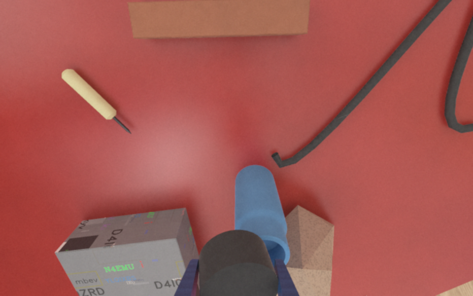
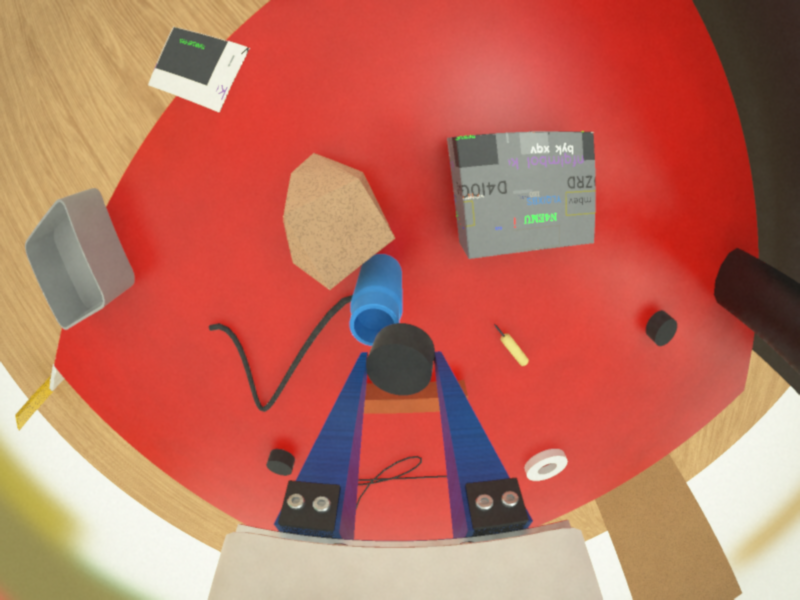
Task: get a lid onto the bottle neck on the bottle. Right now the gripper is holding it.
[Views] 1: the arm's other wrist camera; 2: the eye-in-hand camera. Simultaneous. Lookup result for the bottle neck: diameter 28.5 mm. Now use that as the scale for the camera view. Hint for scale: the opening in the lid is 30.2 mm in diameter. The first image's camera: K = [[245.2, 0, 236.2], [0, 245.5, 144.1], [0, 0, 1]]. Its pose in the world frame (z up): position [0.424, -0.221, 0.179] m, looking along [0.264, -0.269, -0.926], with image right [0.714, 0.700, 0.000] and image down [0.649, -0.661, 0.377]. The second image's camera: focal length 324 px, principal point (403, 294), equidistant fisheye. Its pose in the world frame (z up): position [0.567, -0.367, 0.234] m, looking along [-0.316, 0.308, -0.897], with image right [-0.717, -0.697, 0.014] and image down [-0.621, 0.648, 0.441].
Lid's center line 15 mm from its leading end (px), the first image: (238, 283)
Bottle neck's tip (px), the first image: (264, 256)
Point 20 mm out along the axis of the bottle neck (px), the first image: (268, 290)
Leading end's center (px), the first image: (233, 257)
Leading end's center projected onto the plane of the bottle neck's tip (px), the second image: (404, 339)
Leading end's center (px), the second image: (404, 348)
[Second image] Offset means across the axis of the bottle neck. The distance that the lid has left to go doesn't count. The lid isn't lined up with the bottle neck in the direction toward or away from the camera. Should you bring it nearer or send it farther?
Nearer
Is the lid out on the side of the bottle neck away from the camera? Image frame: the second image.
Yes
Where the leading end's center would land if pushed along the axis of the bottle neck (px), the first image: (233, 243)
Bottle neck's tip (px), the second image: (374, 326)
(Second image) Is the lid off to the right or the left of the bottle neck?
It's off to the right.
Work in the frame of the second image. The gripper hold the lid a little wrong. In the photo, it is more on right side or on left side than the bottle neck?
Right side
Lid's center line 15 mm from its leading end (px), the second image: (399, 365)
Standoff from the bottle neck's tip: 9.0 mm
